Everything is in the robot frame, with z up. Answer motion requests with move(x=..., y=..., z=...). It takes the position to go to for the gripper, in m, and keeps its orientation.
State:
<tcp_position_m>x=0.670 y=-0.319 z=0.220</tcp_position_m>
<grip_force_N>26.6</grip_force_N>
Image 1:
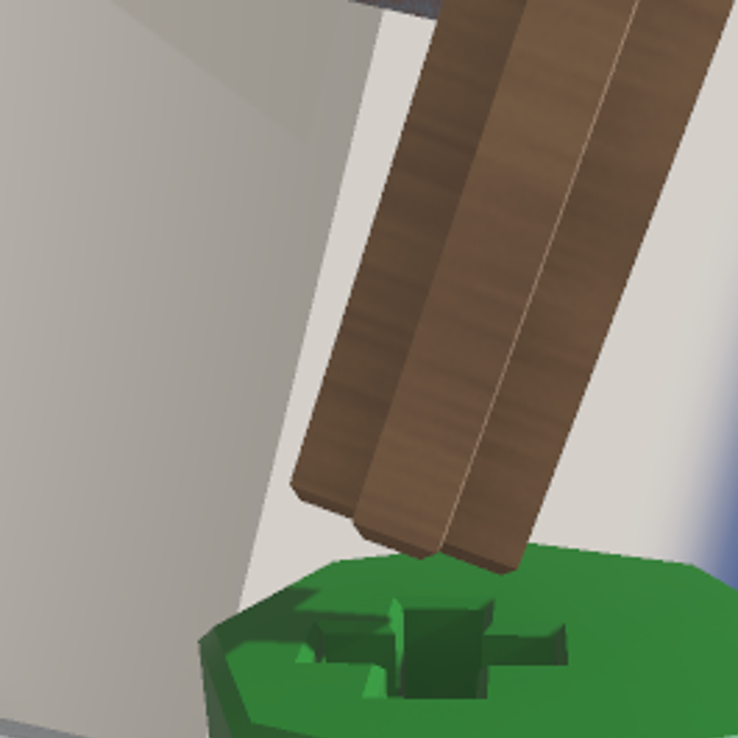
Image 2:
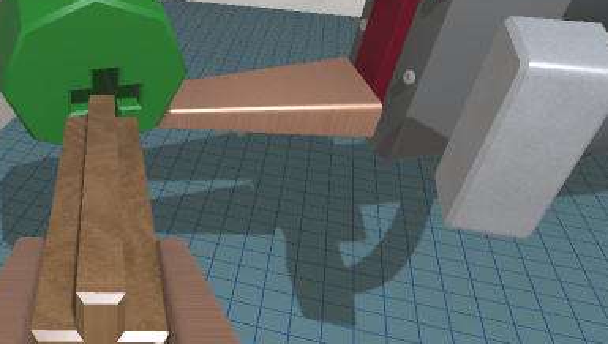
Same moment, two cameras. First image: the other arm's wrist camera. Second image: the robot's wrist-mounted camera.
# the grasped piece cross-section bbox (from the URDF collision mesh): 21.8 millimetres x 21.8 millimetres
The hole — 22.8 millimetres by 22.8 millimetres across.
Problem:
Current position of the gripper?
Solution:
x=0.670 y=-0.319 z=0.220
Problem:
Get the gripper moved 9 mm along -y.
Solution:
move(x=0.670, y=-0.328, z=0.220)
